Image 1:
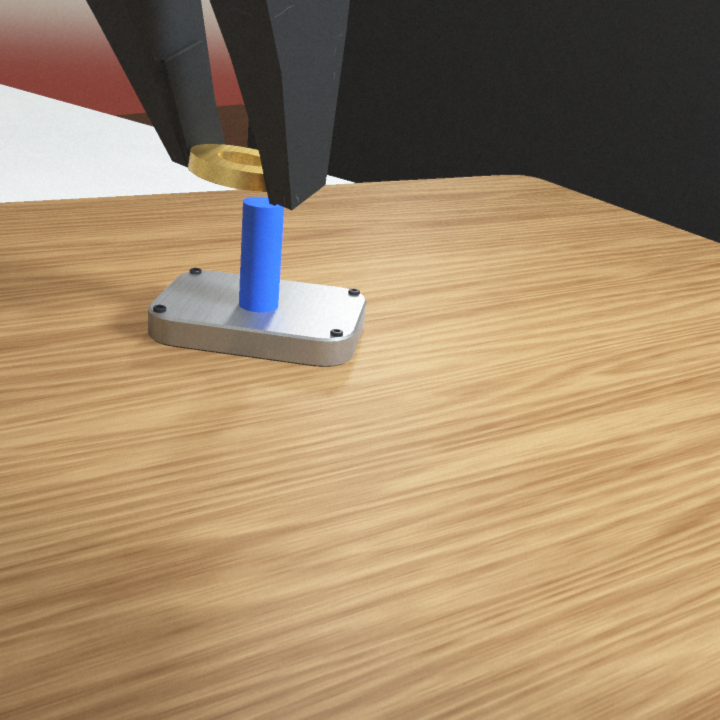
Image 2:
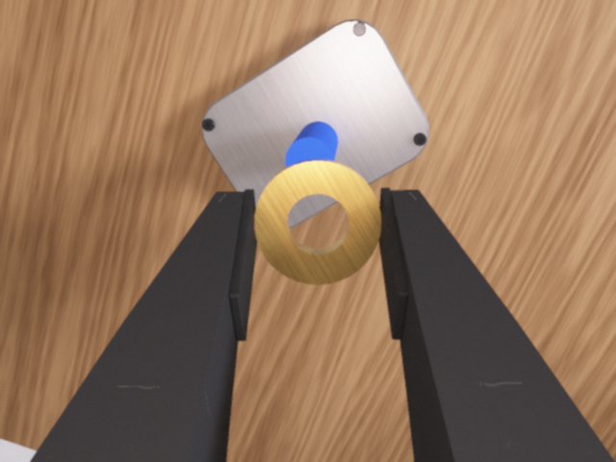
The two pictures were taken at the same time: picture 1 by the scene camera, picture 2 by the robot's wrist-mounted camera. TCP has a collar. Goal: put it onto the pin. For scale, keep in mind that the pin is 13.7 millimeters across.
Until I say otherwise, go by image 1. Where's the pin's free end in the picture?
(263, 202)

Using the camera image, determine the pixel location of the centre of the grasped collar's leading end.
(241, 176)

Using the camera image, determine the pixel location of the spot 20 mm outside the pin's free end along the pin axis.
(266, 141)

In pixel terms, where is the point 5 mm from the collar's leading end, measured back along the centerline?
(244, 161)

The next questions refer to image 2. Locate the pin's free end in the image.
(309, 161)

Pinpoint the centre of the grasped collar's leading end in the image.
(317, 219)

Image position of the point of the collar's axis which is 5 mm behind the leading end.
(317, 223)

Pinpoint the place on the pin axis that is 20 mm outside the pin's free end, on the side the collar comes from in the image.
(302, 176)

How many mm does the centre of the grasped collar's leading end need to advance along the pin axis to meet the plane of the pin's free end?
11 mm

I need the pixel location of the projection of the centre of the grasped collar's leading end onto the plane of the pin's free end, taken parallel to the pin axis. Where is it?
(320, 209)

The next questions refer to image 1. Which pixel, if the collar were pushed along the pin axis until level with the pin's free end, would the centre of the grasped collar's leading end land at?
(240, 210)

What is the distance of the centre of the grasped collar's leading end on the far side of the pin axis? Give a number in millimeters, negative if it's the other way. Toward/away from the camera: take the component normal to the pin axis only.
-12

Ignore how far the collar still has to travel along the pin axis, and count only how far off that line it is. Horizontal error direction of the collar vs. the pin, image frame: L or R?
L

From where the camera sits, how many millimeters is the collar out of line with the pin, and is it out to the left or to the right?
7 mm, to the left

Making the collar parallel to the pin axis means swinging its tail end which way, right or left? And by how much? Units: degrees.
6° left

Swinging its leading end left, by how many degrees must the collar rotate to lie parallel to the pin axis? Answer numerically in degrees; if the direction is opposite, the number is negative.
-6

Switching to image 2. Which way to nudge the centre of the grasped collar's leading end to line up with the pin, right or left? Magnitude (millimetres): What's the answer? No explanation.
3 mm left

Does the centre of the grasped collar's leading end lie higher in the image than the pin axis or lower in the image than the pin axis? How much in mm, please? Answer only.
14 mm lower

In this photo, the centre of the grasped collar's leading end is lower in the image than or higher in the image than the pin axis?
Lower
